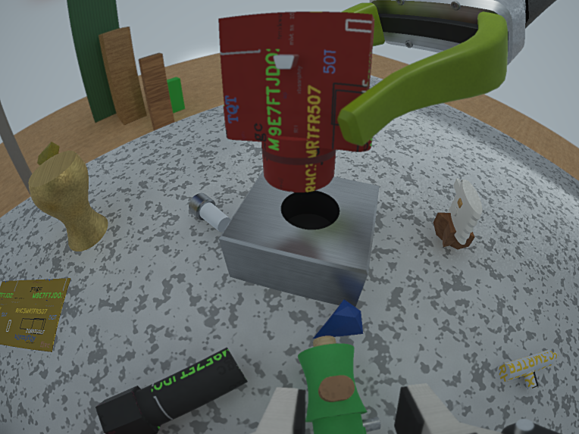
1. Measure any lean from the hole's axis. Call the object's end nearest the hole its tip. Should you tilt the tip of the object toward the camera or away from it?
away
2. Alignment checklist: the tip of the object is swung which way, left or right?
right
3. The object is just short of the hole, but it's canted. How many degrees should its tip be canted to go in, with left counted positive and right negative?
+2°
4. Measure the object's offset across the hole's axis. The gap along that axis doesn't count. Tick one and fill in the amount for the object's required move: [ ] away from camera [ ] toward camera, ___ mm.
Away from camera, 11.0 mm
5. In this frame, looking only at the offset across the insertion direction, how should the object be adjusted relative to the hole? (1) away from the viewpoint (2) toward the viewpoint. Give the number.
1
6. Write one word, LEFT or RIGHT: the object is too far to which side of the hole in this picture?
LEFT
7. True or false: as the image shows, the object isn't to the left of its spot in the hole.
False
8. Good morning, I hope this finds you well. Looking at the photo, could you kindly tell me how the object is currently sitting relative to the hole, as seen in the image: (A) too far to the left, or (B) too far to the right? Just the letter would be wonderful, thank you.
A
